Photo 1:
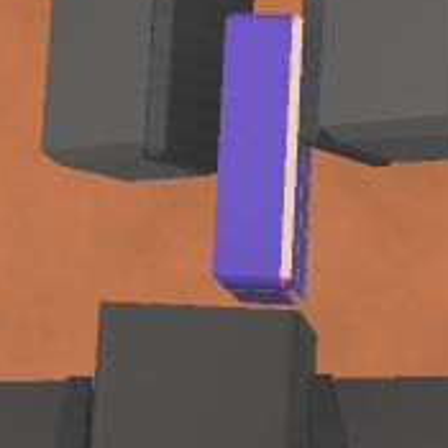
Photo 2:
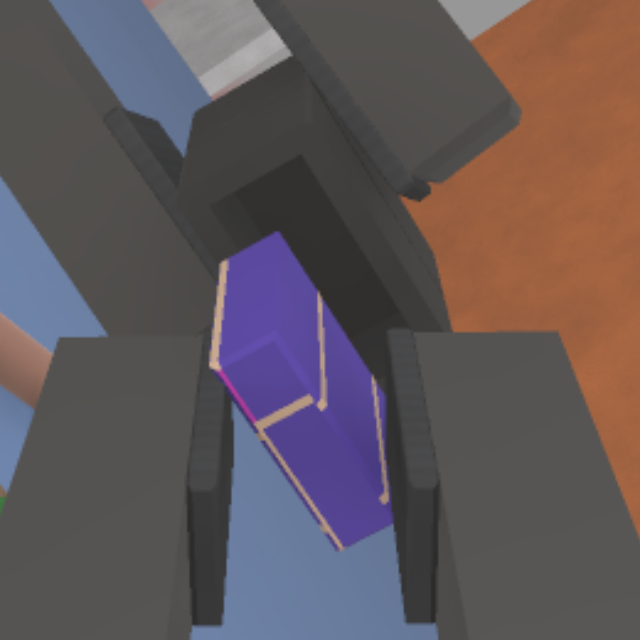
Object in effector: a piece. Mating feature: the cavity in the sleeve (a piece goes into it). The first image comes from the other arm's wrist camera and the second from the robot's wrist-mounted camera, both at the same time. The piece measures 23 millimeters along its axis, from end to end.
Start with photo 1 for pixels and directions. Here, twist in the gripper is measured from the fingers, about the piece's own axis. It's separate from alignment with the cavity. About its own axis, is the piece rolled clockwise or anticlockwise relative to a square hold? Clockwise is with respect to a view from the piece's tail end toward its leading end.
anticlockwise
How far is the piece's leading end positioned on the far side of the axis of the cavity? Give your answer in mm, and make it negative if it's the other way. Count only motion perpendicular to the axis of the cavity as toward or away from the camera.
2.3
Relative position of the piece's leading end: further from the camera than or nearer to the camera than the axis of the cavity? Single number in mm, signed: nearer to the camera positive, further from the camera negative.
-2.3
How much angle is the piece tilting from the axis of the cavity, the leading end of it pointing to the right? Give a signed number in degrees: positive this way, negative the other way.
0
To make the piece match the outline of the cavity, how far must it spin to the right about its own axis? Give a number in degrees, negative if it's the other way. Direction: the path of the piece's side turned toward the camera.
0
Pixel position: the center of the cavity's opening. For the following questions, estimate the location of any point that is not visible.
(218, 320)
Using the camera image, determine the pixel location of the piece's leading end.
(261, 294)
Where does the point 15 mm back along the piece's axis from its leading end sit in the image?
(269, 127)
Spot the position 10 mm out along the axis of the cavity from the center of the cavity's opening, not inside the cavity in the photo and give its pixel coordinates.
(224, 205)
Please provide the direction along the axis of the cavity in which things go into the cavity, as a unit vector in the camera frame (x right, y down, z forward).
[-0.06, 0.99, -0.15]
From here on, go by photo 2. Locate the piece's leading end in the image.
(305, 329)
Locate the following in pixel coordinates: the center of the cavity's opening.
(320, 281)
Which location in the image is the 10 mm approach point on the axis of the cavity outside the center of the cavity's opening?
(322, 325)
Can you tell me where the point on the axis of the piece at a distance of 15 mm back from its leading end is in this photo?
(306, 403)
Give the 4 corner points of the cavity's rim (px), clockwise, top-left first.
(209, 205), (301, 153), (427, 354), (338, 401)
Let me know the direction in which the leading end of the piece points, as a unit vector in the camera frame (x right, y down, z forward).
[0.00, -0.35, 0.94]
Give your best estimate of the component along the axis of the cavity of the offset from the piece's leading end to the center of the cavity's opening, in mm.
2.6 mm
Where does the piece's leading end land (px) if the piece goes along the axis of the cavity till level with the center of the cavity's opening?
(304, 318)
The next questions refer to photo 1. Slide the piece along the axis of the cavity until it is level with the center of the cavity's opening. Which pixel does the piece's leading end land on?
(260, 324)
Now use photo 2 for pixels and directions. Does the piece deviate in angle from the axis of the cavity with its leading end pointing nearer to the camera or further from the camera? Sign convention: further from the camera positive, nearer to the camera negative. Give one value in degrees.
0
